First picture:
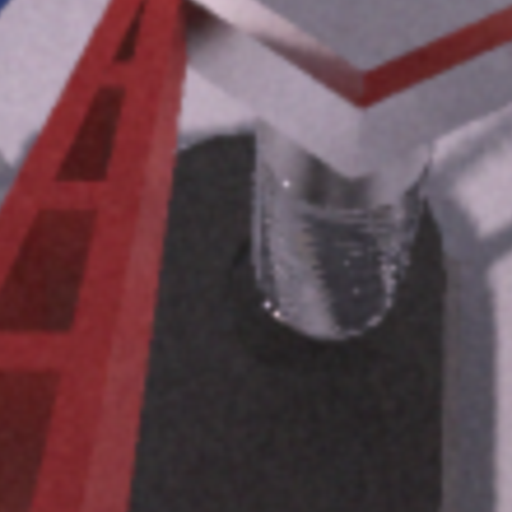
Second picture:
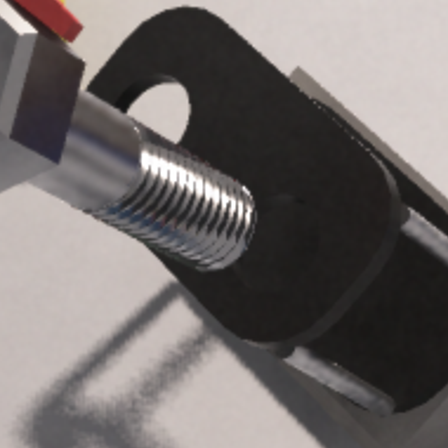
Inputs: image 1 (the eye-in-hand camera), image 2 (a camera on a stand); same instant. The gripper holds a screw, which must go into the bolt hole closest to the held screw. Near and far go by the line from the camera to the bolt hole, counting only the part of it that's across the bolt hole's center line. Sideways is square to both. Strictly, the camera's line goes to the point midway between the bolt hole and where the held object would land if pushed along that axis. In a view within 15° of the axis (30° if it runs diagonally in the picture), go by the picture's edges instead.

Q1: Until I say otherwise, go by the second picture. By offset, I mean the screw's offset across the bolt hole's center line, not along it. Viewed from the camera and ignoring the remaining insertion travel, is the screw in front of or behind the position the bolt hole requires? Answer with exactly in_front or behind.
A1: behind
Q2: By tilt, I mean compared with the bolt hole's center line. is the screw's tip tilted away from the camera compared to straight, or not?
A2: yes
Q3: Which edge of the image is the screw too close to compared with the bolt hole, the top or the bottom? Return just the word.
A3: bottom
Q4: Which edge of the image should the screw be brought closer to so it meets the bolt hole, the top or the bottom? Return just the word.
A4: top
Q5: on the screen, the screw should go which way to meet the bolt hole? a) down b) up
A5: b
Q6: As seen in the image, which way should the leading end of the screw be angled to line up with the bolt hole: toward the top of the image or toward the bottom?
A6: bottom
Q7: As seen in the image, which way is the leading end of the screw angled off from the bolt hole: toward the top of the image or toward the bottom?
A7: top
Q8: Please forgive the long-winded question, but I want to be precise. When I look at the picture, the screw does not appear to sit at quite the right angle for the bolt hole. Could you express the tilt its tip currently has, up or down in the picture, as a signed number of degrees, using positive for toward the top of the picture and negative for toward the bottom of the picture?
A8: +2°
